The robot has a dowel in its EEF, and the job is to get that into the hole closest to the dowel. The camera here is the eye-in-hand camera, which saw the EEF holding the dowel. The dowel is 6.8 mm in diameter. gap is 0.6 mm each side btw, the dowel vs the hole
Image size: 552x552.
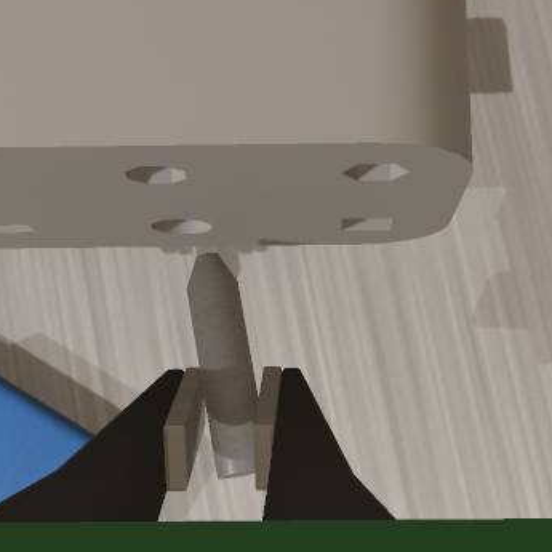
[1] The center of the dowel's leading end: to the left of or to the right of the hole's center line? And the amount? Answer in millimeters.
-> right, 3.4 mm

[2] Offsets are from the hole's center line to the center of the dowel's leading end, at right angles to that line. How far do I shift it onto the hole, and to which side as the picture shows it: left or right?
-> 3.4 mm to the left

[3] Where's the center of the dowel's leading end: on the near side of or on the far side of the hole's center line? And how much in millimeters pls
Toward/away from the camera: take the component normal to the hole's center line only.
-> far side, 3.0 mm

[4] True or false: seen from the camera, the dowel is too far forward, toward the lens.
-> False

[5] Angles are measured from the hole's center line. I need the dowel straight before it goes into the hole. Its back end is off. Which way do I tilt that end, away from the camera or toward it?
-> Away from the camera.

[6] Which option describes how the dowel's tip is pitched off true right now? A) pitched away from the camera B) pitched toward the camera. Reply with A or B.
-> A

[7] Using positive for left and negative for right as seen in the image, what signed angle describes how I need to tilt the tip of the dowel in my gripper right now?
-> -10°
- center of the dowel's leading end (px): (207, 256)
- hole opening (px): (181, 226)
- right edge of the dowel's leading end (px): (218, 254)
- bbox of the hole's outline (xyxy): [150, 219, 212, 233]
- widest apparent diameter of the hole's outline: 61 px
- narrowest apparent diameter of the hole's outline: 15 px
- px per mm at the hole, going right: 7.7
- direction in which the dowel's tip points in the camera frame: [-0.18, -0.95, 0.24]
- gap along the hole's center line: 3.2 mm
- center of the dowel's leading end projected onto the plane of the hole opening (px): (207, 232)
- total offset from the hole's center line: 4.5 mm
